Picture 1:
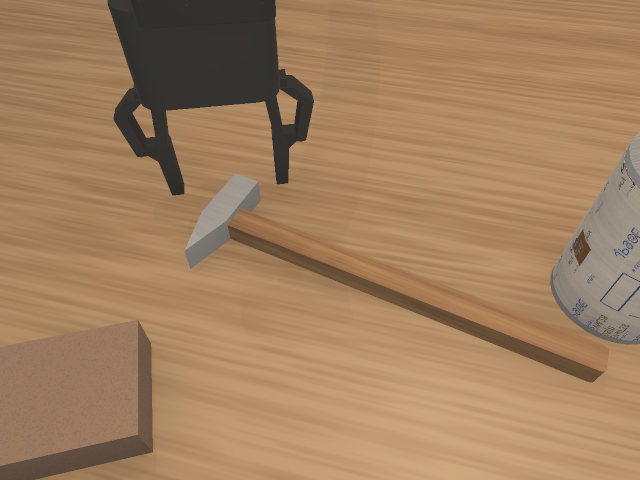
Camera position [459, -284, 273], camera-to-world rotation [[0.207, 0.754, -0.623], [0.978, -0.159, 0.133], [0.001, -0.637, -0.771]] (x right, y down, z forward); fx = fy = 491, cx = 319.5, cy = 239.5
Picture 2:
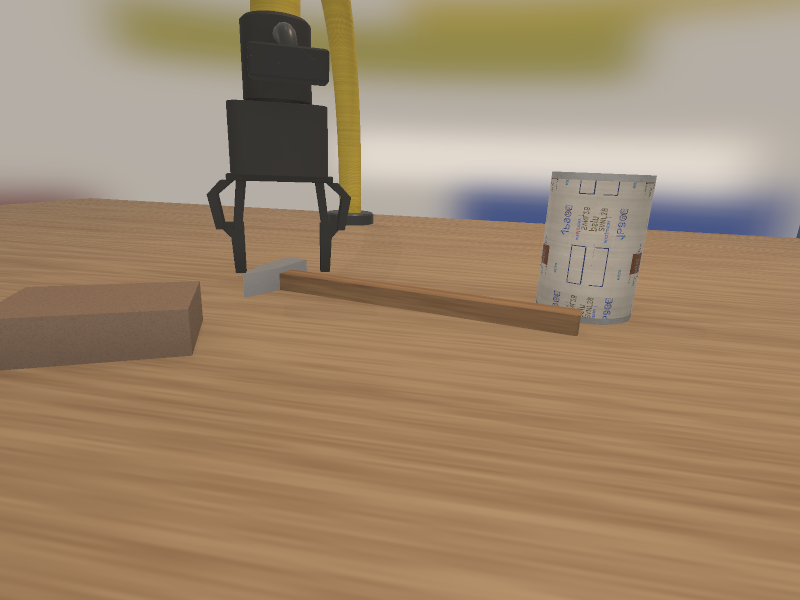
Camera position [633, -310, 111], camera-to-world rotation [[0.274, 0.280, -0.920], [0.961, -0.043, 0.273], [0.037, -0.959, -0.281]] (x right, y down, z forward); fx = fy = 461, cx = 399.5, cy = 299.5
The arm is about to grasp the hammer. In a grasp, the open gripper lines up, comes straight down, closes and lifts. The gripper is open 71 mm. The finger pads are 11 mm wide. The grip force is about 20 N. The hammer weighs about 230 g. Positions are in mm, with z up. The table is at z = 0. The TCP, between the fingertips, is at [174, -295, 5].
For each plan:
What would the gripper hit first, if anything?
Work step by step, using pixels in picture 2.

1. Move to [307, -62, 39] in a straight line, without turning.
Path of the gripper's tip: [283, 271] to [574, 259]
Height above the table: 5 mm to 39 mm
After 34 mm, a finger hits the hammer at [277, 260].
Answer: The hammer
